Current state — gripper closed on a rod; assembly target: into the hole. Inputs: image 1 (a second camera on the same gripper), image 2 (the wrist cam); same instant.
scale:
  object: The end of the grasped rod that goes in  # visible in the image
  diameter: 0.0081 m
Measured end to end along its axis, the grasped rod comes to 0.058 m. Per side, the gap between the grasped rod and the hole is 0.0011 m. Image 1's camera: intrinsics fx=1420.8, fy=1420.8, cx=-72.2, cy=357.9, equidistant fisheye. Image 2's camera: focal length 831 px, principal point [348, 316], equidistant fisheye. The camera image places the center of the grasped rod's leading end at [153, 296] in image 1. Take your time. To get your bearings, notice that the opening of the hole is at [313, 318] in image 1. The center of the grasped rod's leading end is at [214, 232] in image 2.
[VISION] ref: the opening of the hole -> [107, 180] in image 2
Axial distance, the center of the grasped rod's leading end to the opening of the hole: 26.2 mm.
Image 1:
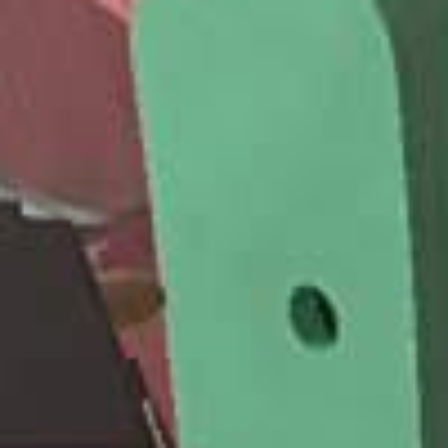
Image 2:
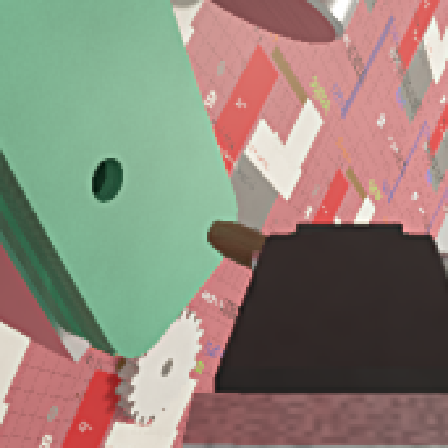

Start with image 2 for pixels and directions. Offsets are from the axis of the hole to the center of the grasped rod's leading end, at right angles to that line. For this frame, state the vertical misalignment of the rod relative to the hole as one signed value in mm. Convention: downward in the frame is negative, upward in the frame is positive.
-4.7 mm
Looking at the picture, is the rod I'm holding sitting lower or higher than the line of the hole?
lower
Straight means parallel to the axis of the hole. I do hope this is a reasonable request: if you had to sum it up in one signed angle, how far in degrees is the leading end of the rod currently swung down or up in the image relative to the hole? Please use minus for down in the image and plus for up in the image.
+7.1°
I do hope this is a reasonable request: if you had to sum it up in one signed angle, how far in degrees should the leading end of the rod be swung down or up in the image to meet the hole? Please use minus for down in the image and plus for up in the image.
-7.1°
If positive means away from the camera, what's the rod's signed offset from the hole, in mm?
+9.2 mm
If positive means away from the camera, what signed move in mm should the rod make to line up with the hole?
-9.2 mm
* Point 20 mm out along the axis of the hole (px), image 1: [206, 358]
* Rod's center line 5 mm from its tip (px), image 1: [124, 301]
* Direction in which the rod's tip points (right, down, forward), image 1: [0.85, -0.17, 0.50]
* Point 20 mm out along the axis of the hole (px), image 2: [173, 197]
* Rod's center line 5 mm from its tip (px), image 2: [232, 240]
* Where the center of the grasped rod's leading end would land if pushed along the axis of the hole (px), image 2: [127, 207]
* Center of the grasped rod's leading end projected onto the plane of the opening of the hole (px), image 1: [297, 248]
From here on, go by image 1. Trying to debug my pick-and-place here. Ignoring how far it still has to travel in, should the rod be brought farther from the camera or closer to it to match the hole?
Farther
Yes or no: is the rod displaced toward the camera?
Yes
